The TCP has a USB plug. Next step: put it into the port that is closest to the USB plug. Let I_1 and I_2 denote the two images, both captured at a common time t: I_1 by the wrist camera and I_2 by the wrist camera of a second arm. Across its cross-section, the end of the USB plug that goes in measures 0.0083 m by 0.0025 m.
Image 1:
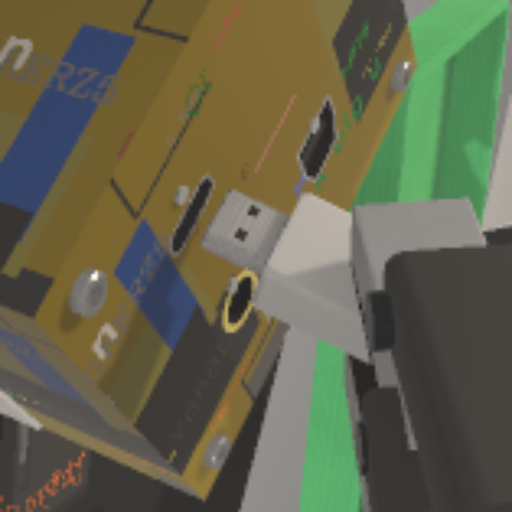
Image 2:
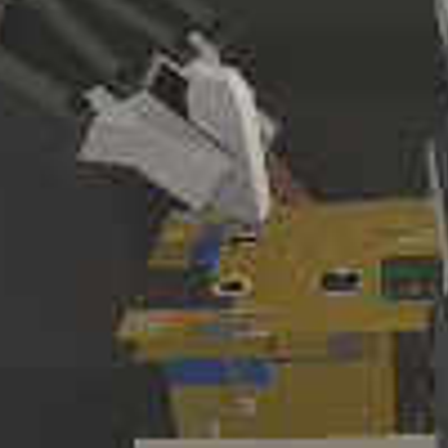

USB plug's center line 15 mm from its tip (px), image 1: [347, 281]
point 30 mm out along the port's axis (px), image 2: [228, 116]
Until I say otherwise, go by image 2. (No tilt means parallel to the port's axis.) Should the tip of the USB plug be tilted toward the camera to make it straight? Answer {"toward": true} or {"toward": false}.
{"toward": true}
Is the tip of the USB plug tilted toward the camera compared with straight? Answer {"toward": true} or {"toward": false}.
{"toward": false}
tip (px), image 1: [215, 216]
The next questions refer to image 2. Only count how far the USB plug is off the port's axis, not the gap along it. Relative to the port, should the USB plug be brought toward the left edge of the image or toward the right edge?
It should be brought toward the left edge.
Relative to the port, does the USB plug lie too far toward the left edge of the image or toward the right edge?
It lies too far toward the right edge.
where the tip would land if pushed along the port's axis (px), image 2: [246, 240]
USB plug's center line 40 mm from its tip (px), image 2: [218, 93]
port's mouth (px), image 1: [191, 214]
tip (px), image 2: [245, 230]
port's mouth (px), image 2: [243, 240]
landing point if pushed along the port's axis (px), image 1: [194, 209]
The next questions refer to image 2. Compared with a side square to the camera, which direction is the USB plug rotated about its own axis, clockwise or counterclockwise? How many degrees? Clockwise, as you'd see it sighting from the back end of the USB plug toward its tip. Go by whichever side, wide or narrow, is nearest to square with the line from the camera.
Unclear from this view: somewhere between 80° clockwise and 23° clockwise. A closer look or another angle would help.
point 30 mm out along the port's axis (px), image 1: [462, 310]
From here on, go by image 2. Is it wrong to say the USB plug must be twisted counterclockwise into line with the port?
No
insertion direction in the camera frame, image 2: [0.12, 0.94, 0.33]
